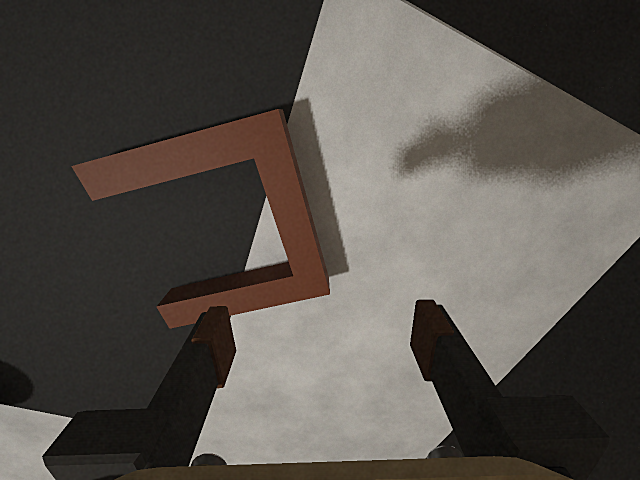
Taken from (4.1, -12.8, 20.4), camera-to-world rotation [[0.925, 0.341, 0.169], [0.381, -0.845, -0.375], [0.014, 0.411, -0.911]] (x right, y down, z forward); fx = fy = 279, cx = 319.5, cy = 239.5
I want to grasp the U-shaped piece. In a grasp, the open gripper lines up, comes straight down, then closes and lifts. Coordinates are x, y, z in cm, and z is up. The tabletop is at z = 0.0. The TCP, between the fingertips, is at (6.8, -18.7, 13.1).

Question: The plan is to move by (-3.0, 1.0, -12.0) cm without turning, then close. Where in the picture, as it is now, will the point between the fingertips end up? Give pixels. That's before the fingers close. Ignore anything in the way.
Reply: (284, 182)

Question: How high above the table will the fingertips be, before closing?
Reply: 1.1 cm

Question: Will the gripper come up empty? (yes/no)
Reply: no

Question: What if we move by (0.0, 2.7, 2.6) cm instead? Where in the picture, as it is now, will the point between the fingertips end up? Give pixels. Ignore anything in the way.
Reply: (373, 320)

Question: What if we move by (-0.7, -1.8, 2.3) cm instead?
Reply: (277, 424)
